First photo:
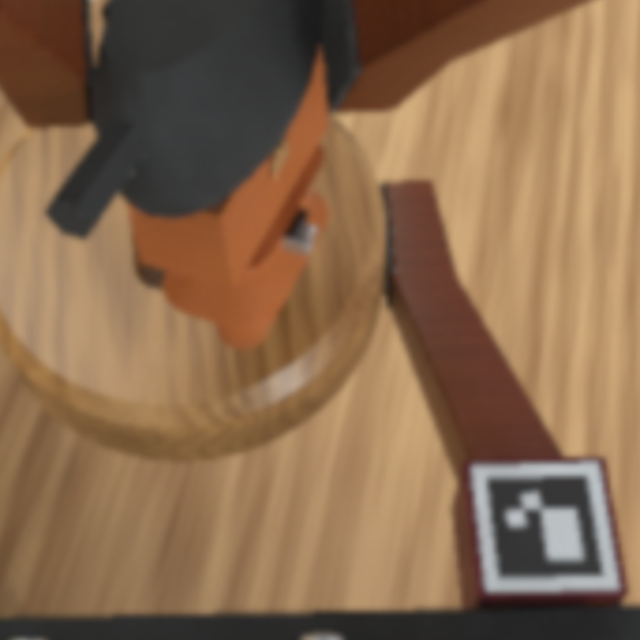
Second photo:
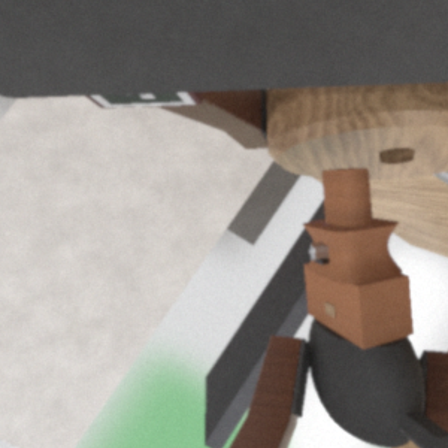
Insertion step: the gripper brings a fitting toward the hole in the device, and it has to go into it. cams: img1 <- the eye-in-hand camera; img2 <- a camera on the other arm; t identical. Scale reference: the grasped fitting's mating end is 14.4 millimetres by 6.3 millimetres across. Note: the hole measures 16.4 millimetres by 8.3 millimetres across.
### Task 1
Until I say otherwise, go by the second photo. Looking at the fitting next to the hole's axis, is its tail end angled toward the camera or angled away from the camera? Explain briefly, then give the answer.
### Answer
If it were straight, the fitting would be seen about 78° from end-on
It's seen about 91° from end-on
Its tail end leans 91 - 78 = 13° away from the camera, so its tip points toward the camera
Answer: away
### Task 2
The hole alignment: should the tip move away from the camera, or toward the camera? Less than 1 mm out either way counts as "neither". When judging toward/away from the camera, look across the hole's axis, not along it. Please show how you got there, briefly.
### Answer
The second photo: tip at [344, 169], hole at [396, 156]
The first photo: tip at [256, 307], hole at [161, 236]
Let g be the gap along the axis, d the offset away from the second photo's camera, and s the offset to the right in the second photo
s ≈ -11.8 mm
In the second photo it looks 1.8 mm out along the axis: 0.97 g + 0.23 d + 0.01 s = 1.8
In the first photo it looks -11.8 mm out along the axis: 0.49 g + 0.86 d + 0.14 s = -11.8
Solving: g = 5.5 mm, d = -14.9 mm
Answer: away
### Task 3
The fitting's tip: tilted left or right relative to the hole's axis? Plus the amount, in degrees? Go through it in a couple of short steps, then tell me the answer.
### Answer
Tip at [344, 169]
50 mm back along its center line: [363, 402]
If it were straight, that would be at [357, 426]
The difference has a component of 4.0 px right
At about 4.96 px/mm, that's 4.0 / 4.96 = 0.8 mm
Its tail end leans asin(0.8 / 50) = 1° that way, so its tip points left
Answer: left, 1 deg
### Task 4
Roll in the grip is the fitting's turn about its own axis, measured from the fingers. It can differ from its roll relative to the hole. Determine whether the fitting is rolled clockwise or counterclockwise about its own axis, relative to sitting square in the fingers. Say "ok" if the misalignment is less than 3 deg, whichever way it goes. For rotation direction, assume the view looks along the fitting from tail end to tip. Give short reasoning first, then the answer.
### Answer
Across its tip, its midline runs from [331, 170] to [356, 168]
Square in the fingers, that would run from [330, 170] to [358, 168]
So it's rolled about 32° clockwise
Answer: clockwise
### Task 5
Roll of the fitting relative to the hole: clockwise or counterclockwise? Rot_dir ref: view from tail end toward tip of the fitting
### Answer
clockwise
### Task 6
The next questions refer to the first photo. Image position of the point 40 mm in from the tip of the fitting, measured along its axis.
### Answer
[218, 66]
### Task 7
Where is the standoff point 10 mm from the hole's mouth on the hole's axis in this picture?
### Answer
[151, 199]
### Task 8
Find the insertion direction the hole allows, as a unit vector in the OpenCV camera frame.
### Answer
[0.13, 0.49, 0.86]
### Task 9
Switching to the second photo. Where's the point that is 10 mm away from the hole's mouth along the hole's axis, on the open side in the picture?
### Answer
[399, 197]
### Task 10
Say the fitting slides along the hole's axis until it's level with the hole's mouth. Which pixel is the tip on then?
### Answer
[343, 143]
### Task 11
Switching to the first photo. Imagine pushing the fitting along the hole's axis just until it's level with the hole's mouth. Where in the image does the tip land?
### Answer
[258, 325]
